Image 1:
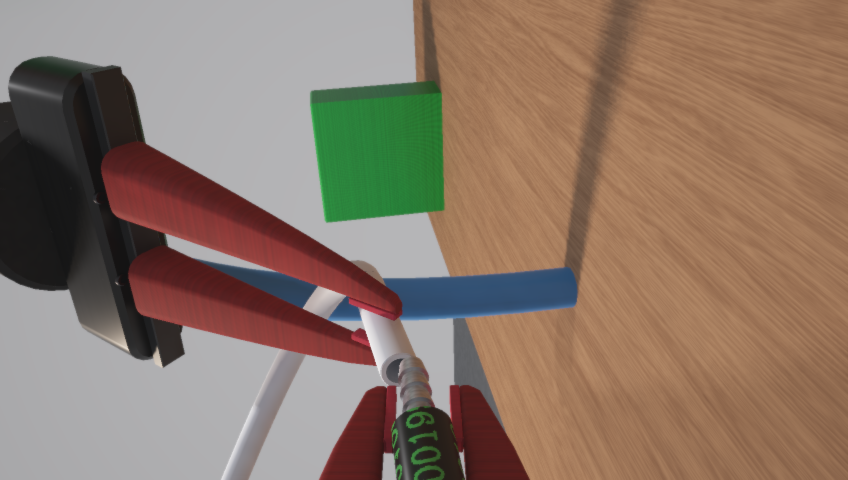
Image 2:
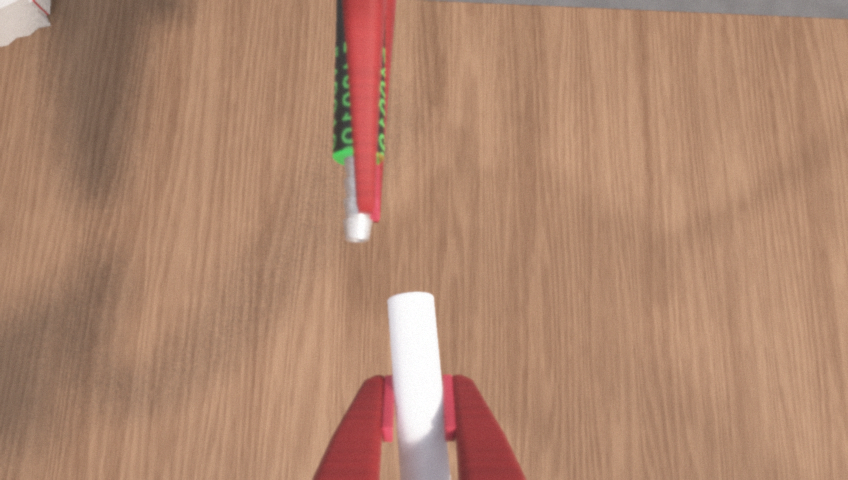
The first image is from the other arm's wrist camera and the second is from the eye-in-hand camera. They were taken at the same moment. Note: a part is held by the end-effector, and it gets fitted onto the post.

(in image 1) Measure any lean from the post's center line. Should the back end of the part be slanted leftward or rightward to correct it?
It should be slanted rightward.
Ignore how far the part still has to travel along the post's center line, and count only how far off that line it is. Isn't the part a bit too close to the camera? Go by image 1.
No
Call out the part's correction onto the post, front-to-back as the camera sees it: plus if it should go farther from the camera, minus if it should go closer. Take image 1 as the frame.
-12 mm
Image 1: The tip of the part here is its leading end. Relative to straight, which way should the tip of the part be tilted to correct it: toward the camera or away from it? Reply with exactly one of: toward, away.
away
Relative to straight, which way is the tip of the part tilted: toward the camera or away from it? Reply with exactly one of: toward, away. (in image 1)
toward
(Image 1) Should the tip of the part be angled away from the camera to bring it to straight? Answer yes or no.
yes
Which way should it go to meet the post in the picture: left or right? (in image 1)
Right
